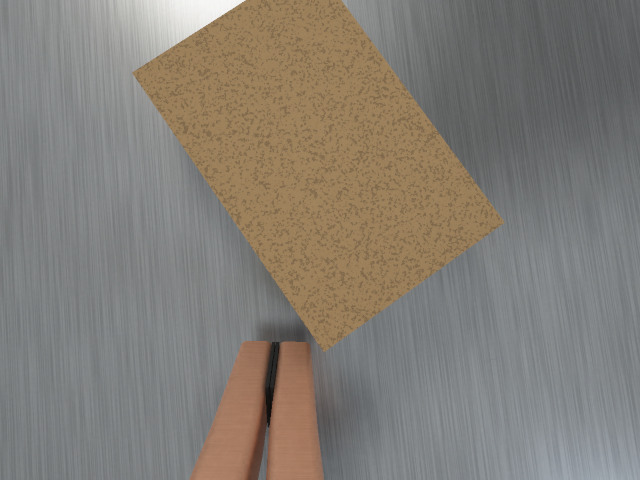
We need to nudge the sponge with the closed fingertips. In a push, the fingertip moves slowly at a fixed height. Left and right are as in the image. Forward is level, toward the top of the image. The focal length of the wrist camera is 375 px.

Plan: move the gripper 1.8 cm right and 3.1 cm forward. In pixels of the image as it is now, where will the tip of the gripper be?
(339, 255)

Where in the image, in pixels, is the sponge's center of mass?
(316, 160)

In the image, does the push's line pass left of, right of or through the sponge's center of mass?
Right of it

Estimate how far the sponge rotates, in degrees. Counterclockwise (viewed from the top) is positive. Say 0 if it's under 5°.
23

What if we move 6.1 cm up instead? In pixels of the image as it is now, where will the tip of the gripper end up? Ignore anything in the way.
(230, 477)
